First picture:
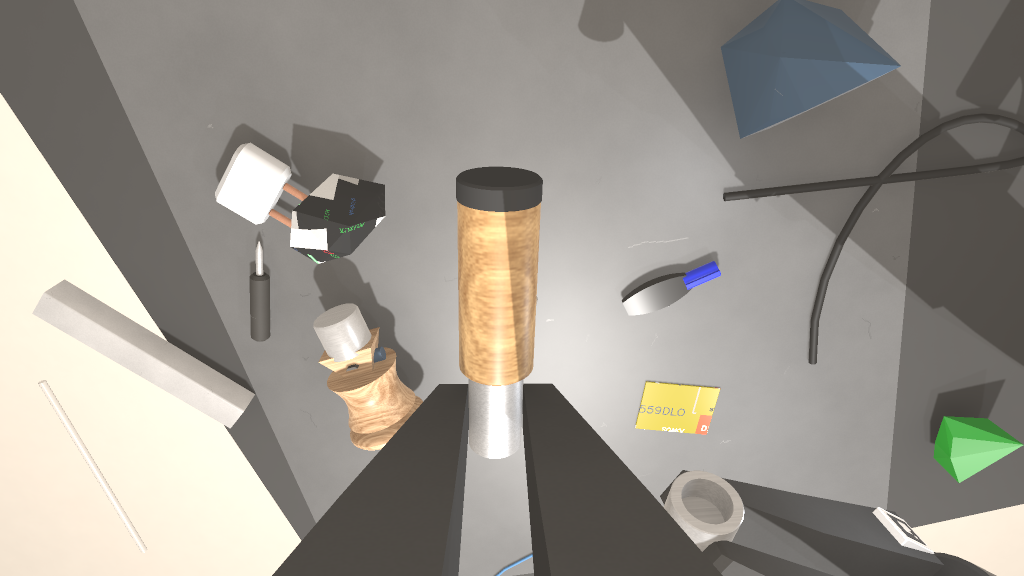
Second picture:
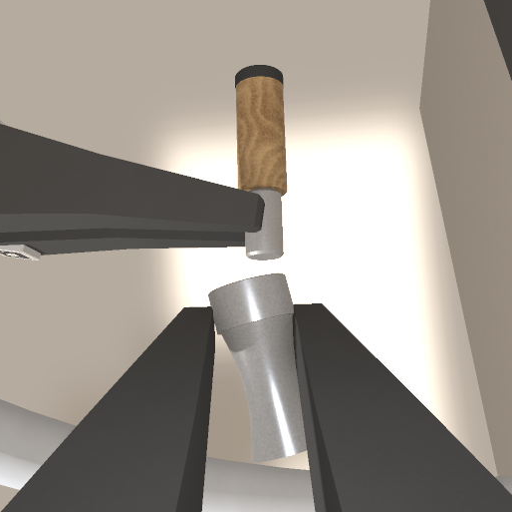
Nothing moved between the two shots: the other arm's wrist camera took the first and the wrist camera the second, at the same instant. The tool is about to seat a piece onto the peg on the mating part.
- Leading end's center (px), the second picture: (246, 284)
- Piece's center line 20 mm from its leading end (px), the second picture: (265, 357)
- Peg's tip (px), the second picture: (264, 257)
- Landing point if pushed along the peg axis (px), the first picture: (718, 444)
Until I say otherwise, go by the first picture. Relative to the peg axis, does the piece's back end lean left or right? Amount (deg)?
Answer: 5 degrees left
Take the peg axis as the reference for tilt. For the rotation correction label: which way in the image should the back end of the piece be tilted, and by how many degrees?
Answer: Right, 5°
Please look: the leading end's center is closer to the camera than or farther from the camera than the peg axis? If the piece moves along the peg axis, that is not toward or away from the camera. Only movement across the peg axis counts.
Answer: Farther
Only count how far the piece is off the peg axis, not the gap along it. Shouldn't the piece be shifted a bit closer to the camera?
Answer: Yes
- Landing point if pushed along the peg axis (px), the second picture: (245, 211)
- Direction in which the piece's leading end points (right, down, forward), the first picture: [0.07, -0.79, -0.61]
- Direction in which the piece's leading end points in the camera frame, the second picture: [-0.25, -0.94, 0.23]
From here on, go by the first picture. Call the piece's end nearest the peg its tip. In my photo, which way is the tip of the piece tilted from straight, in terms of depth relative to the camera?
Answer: Toward the camera
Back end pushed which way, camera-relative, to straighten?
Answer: Toward the camera.
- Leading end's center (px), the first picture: (707, 500)
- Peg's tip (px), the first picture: (494, 444)
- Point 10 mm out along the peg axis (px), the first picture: (494, 472)
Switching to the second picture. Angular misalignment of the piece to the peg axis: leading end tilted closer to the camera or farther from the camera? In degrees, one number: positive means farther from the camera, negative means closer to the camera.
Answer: -1
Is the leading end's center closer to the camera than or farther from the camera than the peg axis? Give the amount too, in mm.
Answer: 63.4 mm closer
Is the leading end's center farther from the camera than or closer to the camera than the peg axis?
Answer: Closer
